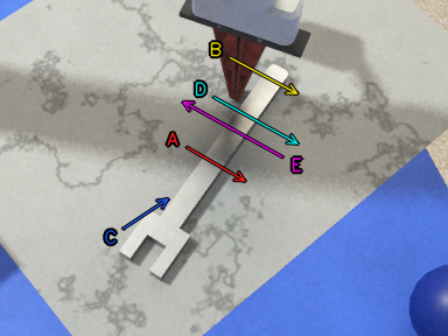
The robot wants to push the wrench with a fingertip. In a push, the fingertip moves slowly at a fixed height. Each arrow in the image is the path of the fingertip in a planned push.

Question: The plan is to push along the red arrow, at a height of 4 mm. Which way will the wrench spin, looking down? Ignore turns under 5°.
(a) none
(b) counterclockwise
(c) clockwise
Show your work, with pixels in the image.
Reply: The push goes from (187, 147) to (244, 180).
In the image, it goes mostly right.
The center of mass is at (208, 171).
The push's line passes above the center of mass.
Pushing right, above the center of mass, turns it clockwise.
Answer: c
